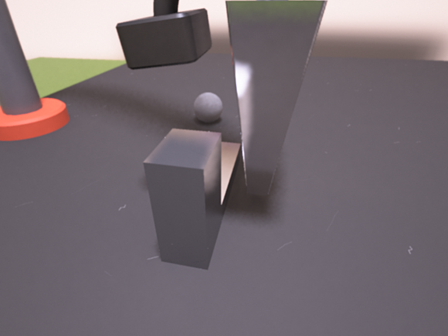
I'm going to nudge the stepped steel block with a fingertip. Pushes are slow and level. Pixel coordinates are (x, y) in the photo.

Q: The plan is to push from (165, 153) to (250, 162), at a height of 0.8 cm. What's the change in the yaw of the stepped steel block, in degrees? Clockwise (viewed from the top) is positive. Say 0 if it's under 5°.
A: 31
